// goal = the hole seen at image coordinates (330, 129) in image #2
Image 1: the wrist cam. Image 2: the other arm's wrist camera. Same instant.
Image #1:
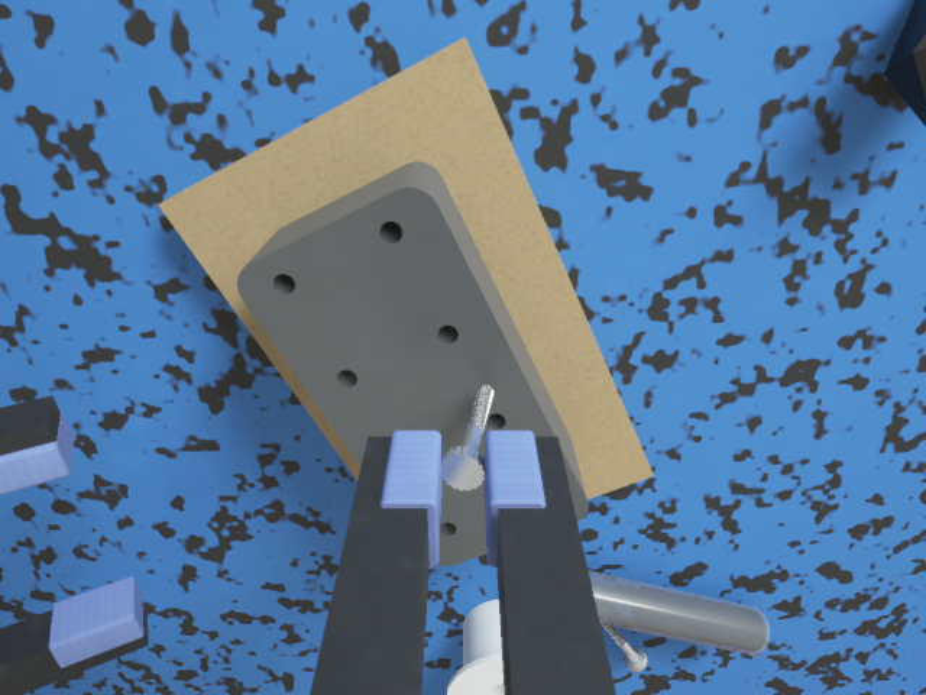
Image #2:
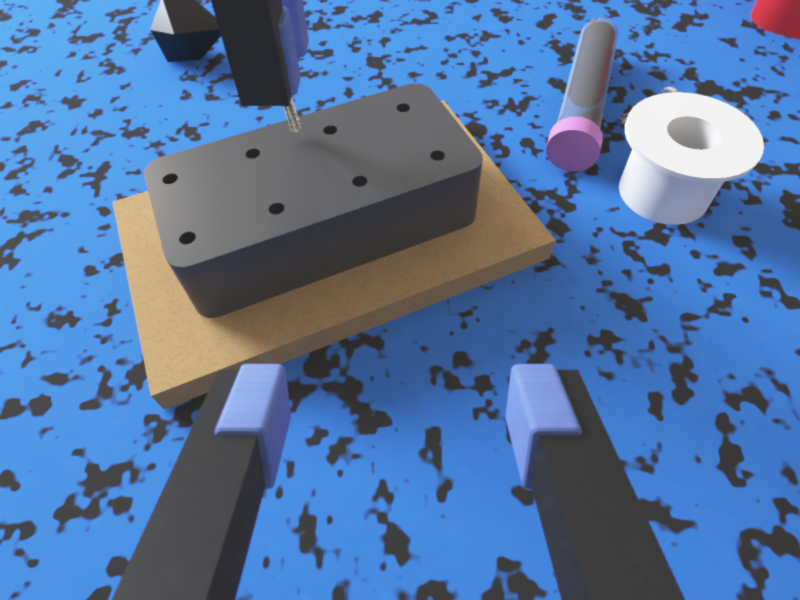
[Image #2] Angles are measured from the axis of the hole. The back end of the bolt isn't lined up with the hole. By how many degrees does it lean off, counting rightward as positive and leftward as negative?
-3°
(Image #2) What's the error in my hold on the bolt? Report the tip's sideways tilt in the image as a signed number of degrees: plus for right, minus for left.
3°
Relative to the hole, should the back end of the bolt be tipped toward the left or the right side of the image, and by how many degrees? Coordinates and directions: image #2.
Toward the right side, 3 degrees
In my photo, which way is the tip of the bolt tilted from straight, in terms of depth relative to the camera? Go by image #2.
Away from the camera
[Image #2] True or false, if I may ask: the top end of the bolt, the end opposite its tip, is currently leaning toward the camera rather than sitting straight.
True
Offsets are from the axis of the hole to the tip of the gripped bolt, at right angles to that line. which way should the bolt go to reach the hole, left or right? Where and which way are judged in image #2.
right
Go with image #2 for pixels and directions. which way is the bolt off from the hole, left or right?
left
